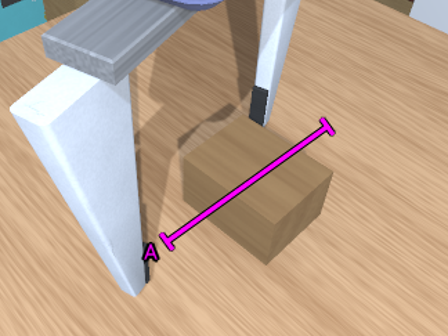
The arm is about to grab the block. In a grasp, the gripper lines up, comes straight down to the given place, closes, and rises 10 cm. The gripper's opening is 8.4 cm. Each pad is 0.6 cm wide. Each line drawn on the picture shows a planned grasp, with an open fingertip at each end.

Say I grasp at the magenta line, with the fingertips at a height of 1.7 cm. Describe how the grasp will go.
It's held firmly, and lifts cleanly.
